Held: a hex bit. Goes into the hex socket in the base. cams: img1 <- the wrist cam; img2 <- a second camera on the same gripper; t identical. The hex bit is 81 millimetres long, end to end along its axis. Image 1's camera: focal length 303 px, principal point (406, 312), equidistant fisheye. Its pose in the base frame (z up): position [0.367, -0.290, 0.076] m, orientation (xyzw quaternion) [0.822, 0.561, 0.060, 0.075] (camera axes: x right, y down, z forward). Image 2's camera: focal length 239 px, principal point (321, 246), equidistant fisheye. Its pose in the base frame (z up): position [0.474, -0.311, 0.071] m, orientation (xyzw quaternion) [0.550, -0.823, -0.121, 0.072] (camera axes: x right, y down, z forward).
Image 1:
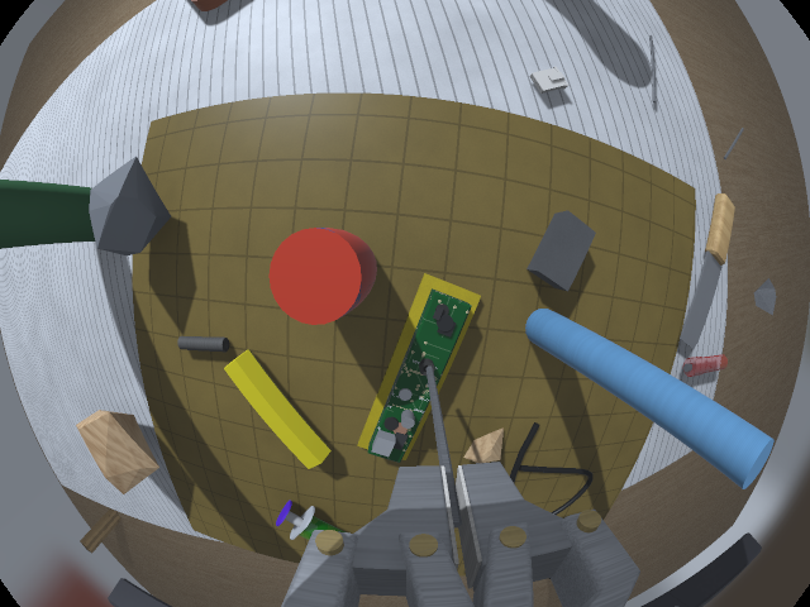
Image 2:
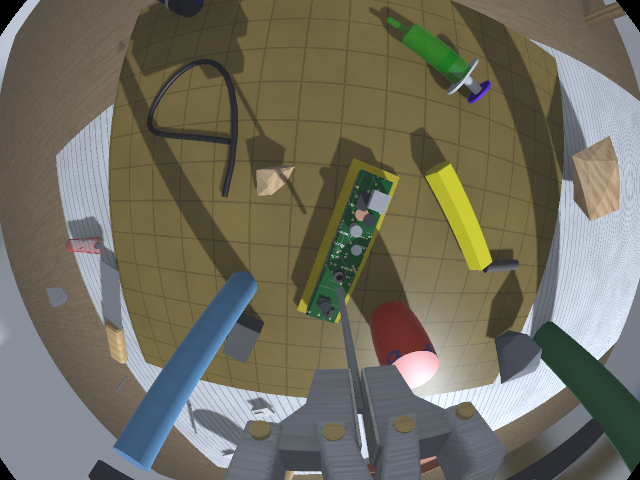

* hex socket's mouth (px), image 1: (427, 368)
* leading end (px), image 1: (429, 368)
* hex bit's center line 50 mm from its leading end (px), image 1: (441, 439)
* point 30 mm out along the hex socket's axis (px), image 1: (433, 398)
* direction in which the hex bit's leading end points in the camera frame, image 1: [0.00, -0.24, 0.97]
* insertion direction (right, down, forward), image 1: [-0.01, -0.19, 0.98]
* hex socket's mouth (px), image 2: (339, 277)
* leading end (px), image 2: (339, 288)
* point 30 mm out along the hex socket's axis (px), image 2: (342, 303)
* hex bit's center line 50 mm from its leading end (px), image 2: (348, 343)
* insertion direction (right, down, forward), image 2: [0.01, -0.28, 0.96]
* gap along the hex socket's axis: 8 mm
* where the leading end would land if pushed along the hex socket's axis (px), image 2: (338, 282)
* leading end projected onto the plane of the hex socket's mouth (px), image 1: (428, 362)
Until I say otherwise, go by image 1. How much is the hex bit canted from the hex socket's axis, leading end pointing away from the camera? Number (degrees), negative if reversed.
-2.3
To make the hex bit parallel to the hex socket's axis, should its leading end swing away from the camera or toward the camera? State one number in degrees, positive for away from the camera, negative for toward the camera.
2.3
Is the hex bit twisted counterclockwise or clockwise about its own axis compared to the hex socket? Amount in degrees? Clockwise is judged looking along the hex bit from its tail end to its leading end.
Can't tell exactly from this view: somewhere between 3.0° clockwise and 45.0° counterclockwise. A closer look or another angle would help.
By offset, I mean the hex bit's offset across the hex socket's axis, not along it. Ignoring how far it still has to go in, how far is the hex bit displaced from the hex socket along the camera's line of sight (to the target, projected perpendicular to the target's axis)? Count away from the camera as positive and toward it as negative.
-3 mm
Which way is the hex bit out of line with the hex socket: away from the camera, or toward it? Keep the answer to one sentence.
It is out of line toward the camera.
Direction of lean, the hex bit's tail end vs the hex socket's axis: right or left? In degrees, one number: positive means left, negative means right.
1.4
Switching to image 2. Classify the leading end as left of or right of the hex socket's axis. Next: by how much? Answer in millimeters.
left, 1 mm
